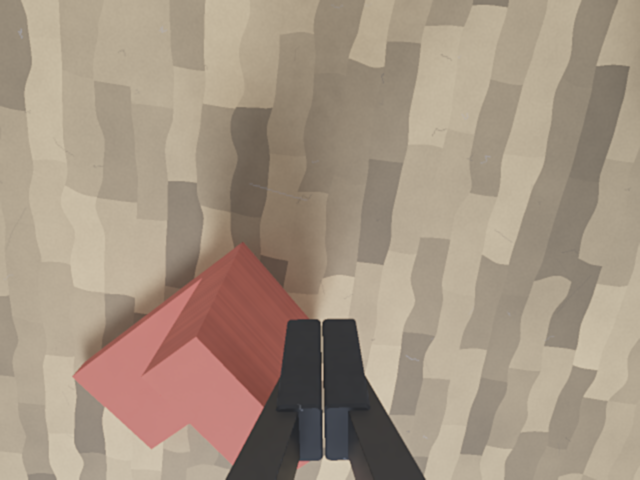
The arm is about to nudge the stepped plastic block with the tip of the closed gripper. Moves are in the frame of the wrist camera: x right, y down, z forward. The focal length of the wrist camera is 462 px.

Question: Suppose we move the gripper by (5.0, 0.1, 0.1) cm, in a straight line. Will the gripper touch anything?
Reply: No
